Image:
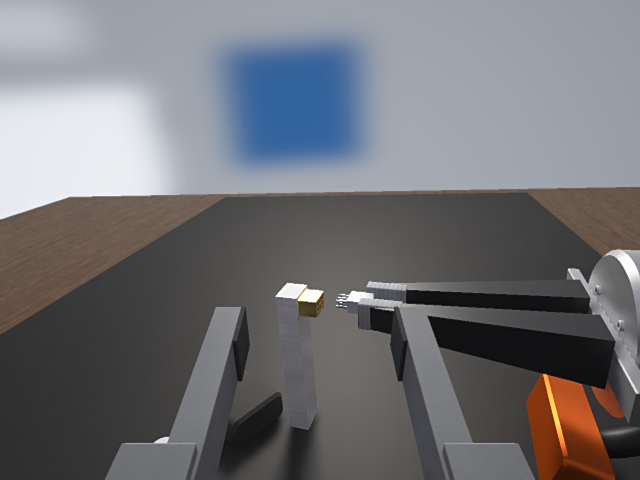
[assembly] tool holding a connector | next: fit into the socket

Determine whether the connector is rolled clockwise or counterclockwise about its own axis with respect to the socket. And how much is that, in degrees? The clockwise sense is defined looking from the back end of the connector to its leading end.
Can't tell exactly from this view: somewhere between 24° clockwise and 9° counterclockwise. I'd look again from closer, or from another side.
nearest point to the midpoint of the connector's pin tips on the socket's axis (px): x=336, y=306
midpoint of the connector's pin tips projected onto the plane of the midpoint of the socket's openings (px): x=322, y=299
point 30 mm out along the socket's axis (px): x=370, y=309
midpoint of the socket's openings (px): x=320, y=304
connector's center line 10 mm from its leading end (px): x=354, y=302
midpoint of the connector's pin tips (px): x=338, y=300

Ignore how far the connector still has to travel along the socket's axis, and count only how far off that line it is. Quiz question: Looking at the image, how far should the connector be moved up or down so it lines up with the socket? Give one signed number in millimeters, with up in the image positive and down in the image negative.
-3.2 mm

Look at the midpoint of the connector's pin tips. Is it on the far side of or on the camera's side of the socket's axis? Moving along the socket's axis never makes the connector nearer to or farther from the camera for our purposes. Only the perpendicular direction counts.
far side

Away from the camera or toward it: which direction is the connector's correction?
Toward the camera.
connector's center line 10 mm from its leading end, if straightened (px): x=354, y=302
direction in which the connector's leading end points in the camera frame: [-0.95, -0.05, 0.32]

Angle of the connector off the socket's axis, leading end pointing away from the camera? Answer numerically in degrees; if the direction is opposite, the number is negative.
0
